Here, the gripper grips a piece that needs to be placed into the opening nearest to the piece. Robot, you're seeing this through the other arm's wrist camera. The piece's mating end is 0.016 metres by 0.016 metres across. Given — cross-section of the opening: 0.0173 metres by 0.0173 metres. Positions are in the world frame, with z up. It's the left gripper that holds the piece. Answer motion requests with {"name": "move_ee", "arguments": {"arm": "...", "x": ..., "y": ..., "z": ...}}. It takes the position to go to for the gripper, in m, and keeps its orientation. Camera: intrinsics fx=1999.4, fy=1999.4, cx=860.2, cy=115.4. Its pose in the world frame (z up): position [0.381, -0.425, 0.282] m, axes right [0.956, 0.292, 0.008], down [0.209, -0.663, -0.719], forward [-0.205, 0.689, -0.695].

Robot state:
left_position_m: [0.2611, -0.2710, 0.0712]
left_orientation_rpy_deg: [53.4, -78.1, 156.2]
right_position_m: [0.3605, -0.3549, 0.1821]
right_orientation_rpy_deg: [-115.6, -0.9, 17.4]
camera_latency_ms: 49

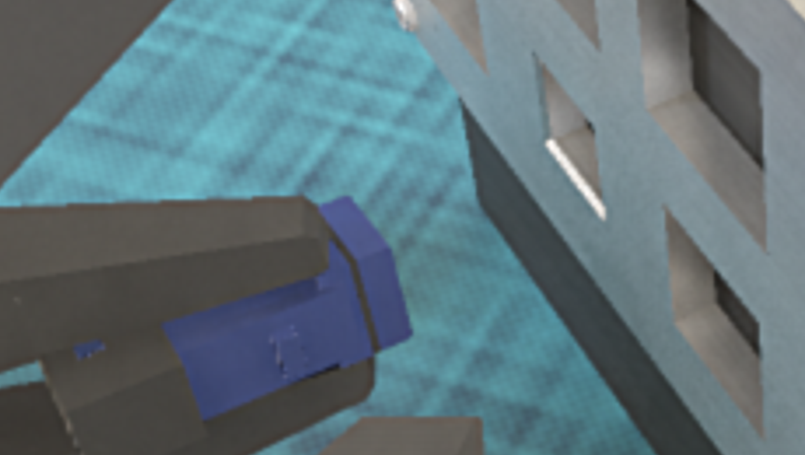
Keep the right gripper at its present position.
{"name": "move_ee", "arguments": {"arm": "right", "x": 0.3605, "y": -0.3549, "z": 0.1821}}
